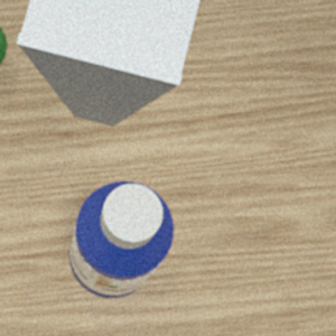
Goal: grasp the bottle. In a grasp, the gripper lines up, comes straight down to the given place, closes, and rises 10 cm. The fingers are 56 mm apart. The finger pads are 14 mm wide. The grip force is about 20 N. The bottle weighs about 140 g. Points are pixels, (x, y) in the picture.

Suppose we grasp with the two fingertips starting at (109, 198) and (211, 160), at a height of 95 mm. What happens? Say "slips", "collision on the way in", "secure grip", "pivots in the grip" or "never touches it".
collision on the way in
